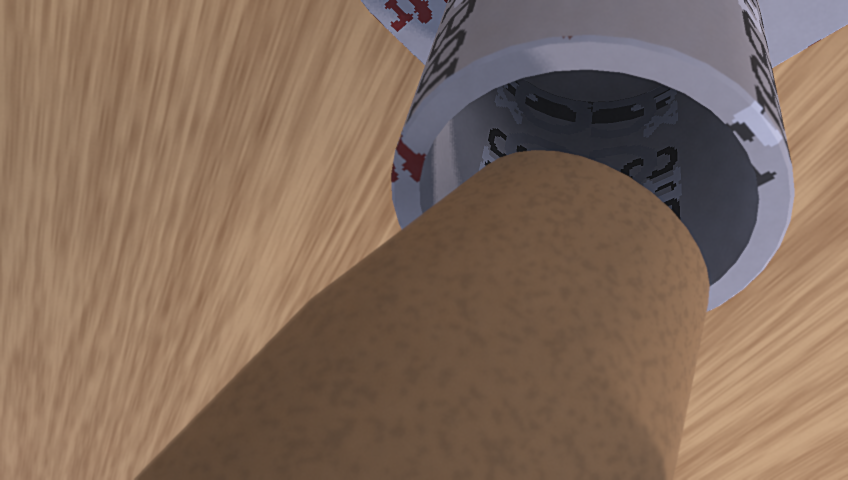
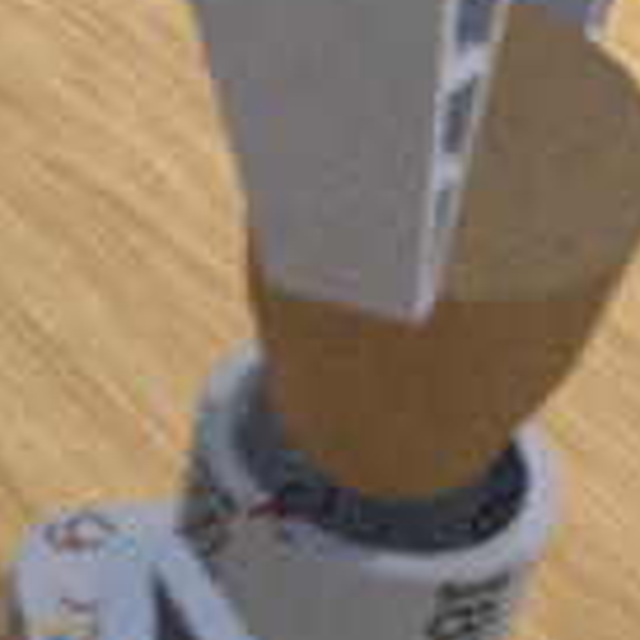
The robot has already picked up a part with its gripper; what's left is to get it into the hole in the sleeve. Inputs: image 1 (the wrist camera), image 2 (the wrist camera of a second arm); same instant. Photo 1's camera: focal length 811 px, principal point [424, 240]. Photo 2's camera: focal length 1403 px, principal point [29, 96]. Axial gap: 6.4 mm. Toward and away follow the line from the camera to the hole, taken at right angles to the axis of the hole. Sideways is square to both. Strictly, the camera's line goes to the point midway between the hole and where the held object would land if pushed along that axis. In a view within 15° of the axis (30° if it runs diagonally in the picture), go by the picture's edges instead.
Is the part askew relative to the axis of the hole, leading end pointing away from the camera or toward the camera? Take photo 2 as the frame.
Away
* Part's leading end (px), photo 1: [577, 258]
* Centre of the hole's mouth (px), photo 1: [581, 212]
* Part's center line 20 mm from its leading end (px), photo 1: [469, 426]
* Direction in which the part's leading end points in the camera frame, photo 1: [0.52, -0.64, 0.57]
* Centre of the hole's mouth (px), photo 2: [375, 439]
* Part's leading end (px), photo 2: [387, 392]
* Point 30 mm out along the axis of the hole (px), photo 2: [442, 205]
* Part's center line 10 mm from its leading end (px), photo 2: [399, 341]
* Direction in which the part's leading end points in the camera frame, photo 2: [0.07, 0.67, 0.74]
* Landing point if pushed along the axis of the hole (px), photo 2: [374, 438]
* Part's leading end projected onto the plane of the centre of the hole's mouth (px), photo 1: [581, 211]
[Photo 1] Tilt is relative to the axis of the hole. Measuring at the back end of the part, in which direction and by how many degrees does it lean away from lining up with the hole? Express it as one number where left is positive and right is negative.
+21°
